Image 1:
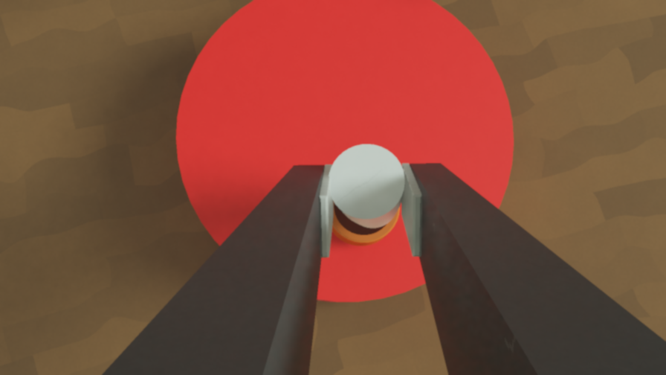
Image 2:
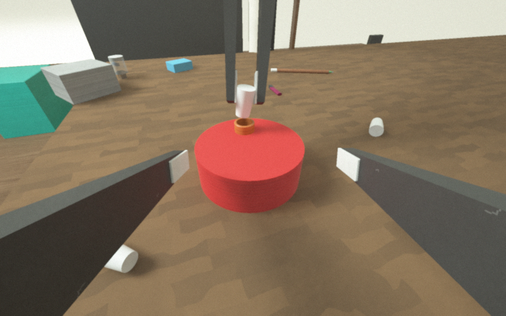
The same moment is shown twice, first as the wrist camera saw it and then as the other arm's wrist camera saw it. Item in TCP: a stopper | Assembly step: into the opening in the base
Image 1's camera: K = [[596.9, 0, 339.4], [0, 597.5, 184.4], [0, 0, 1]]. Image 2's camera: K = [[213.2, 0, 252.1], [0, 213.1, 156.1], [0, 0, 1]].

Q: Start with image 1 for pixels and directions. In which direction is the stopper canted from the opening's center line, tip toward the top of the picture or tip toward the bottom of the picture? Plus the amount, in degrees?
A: 0 degrees
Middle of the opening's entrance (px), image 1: (363, 205)
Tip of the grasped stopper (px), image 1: (372, 203)
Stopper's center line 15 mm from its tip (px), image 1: (369, 190)
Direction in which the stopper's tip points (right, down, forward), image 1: [0.11, 0.20, 0.97]
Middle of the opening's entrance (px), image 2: (244, 121)
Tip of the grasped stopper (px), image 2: (242, 114)
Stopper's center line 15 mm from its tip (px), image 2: (244, 98)
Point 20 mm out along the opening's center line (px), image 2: (244, 100)
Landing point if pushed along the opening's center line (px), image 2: (242, 121)
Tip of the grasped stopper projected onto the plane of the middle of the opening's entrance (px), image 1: (369, 207)
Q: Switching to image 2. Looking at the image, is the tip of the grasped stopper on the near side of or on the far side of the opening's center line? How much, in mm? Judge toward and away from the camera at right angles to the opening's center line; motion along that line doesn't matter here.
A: 0 mm
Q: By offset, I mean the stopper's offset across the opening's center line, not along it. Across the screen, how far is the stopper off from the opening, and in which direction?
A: 2 mm to the left
